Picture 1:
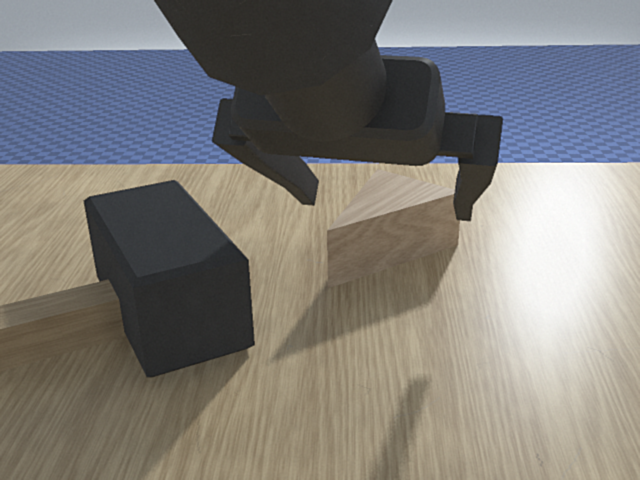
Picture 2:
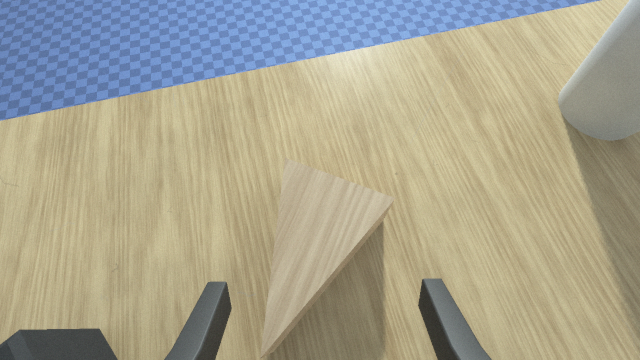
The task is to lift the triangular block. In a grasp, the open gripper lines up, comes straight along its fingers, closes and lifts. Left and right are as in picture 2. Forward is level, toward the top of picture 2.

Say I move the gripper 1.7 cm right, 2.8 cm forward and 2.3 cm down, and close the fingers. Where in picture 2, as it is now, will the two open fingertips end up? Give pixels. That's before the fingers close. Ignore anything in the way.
[282, 240] and [434, 237]

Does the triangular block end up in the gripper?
No.
